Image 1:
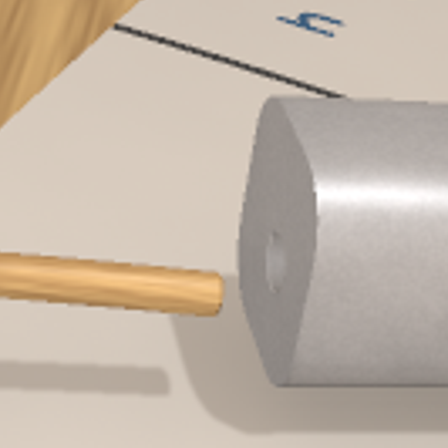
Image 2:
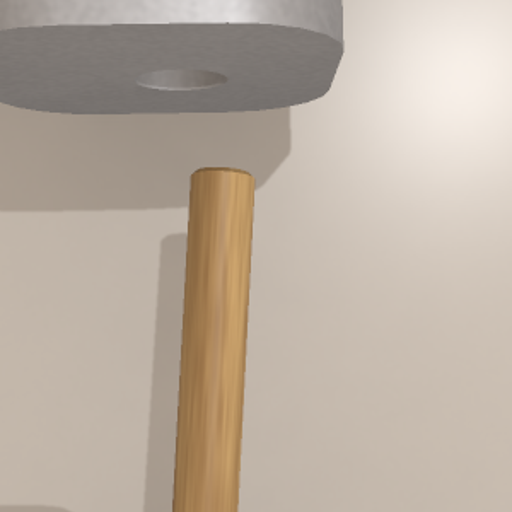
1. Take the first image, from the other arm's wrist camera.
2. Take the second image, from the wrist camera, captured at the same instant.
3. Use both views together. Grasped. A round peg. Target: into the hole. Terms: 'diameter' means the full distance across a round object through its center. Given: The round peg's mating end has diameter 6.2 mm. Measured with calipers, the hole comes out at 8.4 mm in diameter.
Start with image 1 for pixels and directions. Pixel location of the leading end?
[219, 295]
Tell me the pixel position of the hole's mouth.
[275, 262]
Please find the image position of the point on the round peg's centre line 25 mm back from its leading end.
[36, 278]
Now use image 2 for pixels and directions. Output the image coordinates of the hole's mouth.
[181, 80]
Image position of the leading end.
[223, 173]
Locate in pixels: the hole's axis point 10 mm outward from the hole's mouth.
[183, 186]
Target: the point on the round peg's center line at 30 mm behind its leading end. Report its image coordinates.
[206, 486]
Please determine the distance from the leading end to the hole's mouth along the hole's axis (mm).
8 mm
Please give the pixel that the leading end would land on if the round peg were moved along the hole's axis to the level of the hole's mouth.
[221, 86]
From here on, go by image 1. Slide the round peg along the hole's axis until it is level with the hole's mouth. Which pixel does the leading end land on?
[278, 295]
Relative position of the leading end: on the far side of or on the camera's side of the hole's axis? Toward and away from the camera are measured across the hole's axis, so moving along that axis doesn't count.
Camera's side
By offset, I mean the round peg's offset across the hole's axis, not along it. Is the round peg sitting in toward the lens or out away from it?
in
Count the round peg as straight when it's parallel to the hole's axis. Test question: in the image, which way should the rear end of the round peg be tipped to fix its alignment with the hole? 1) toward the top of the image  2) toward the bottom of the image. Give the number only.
2
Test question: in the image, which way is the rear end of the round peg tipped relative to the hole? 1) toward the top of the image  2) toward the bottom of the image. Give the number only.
1
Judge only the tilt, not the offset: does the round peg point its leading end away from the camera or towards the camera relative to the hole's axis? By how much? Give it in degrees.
Towards, 1.4°
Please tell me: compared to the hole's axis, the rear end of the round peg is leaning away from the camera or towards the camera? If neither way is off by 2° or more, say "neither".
neither
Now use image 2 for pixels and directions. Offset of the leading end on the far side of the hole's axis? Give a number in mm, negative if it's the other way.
3
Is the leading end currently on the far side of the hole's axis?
Yes
